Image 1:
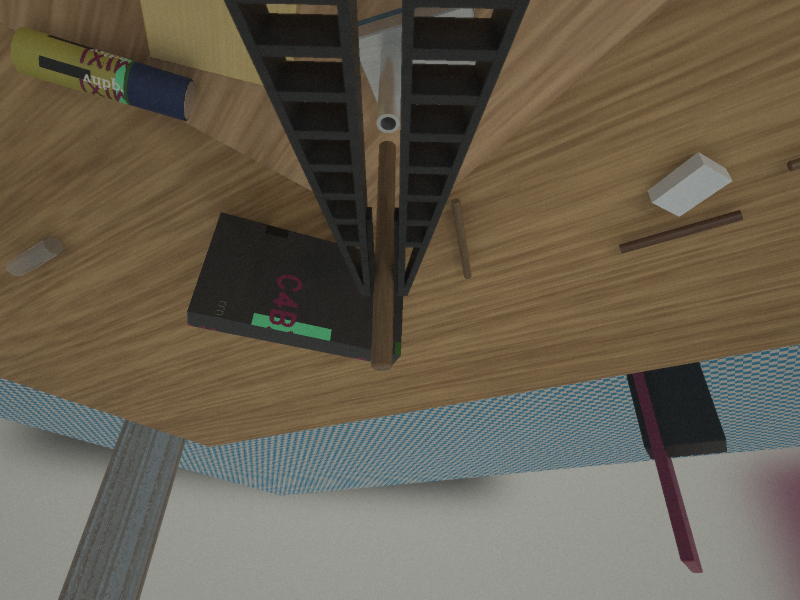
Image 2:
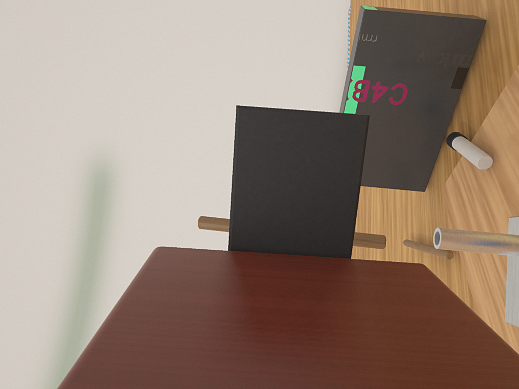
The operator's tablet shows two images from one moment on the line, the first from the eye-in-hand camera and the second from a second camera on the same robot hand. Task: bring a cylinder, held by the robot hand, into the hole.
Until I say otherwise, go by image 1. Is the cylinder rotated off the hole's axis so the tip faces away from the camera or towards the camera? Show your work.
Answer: If it were straight, the cylinder would be seen about 42° from end-on
It's seen about 47° from end-on
Its tail end leans 47 - 42 = 5° away from the camera, so its tip points towards the camera
Answer: towards

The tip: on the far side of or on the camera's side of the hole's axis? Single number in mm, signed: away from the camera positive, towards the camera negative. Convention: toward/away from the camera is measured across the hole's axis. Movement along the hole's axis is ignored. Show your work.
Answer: Image 1: tip at (387, 145), hole at (388, 123)
Image 2: tip at (385, 242), hole at (437, 238)
Let g be the gap along the axis, d the offset away from image 1's camera, and s the offset to the right in image 1
s ≈ 0.1 mm
In image 1 it looks 6.5 mm out along the axis: 0.64 g + 0.77 d = 6.5
In image 2 it looks 17.6 mm out along the axis: 0.94 g + 0.33 d + 0.11 s = 17.6
Solving: g = 22.2 mm, d = -10.0 mm
Answer: -10.0
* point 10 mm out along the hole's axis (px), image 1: (387, 143)
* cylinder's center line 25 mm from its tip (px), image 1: (385, 211)
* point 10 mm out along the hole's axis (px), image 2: (411, 235)
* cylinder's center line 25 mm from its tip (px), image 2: (318, 235)
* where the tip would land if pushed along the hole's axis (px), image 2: (446, 248)
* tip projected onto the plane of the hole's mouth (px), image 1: (389, 99)
